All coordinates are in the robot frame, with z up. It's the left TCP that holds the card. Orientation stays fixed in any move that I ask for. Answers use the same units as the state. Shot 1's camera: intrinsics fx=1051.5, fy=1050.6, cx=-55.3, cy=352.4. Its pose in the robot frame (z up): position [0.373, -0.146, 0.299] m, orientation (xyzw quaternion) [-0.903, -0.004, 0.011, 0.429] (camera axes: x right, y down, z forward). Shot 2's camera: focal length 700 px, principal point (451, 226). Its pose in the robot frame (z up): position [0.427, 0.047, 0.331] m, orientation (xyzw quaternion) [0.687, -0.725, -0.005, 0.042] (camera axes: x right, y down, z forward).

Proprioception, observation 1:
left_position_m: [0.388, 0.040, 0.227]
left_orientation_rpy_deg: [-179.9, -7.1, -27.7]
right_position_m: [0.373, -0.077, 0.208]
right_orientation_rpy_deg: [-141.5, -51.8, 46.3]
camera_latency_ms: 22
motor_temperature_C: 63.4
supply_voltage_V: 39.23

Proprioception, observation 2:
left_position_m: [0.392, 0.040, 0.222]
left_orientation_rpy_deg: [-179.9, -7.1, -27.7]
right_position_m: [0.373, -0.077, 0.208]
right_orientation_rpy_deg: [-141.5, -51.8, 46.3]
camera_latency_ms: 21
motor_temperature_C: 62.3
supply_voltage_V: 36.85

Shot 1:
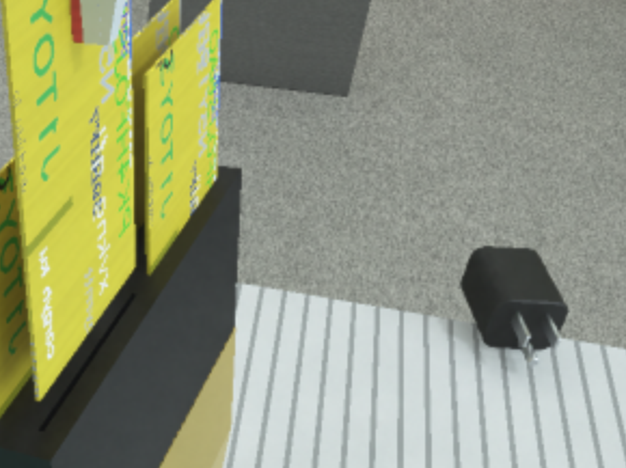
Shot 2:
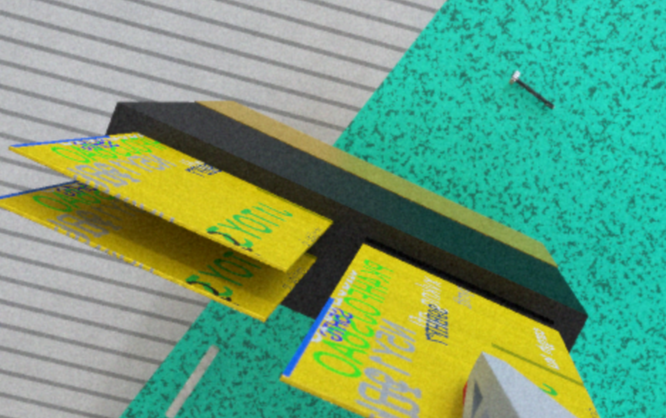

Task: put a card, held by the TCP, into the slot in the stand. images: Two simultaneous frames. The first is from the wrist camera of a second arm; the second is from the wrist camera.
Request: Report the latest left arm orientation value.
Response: [-179.9, -7.1, -27.7]
